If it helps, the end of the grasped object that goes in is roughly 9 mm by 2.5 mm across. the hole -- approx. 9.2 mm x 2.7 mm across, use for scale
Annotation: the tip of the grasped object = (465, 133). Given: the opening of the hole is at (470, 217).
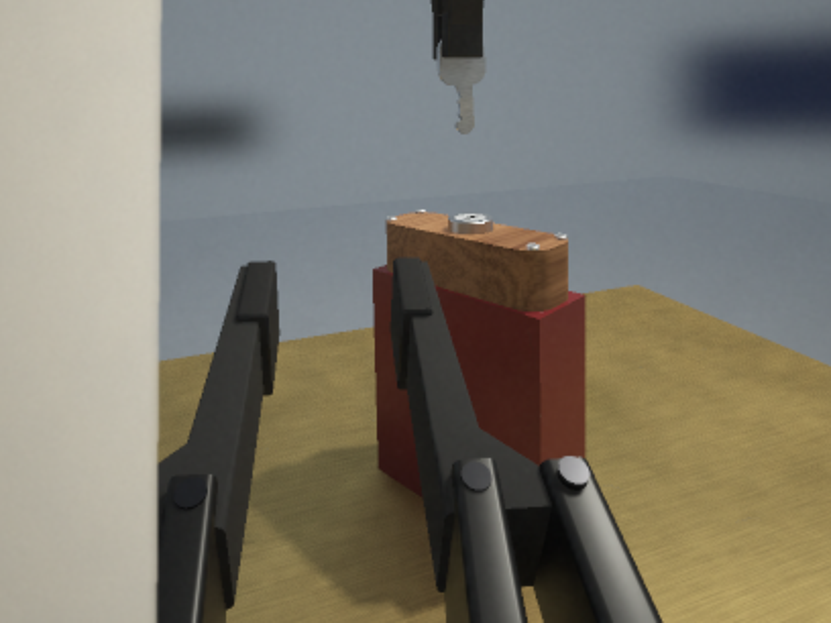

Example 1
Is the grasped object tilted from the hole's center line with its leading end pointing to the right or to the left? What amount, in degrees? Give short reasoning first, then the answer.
Leading end at (465, 133)
30 mm back along its center line: (461, 70)
If it were straight, that would be at (464, 70)
The difference has a component of 2.2 px to the left
At about 2.14 px/mm, that's 2.2 / 2.14 = 1.0 mm
Its back end leans asin(1.0 / 30) = 2° that way, so its leading end points to the right
So: right, 2°

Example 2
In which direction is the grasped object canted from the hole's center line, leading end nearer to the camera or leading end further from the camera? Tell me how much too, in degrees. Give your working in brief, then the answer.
If it were straight, the grasped object would be seen about 86° from end-on
It's seen about 85° from end-on
Its back end leans 86 - 85 = 1° nearer to the camera, so its leading end points further from the camera
So: further, 1°

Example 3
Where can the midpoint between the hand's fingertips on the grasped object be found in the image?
(457, 58)

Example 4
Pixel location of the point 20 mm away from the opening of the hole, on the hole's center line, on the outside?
(469, 176)

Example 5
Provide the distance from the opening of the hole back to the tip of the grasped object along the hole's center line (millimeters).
40.7 mm

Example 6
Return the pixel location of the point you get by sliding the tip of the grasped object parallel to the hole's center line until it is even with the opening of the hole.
(466, 218)
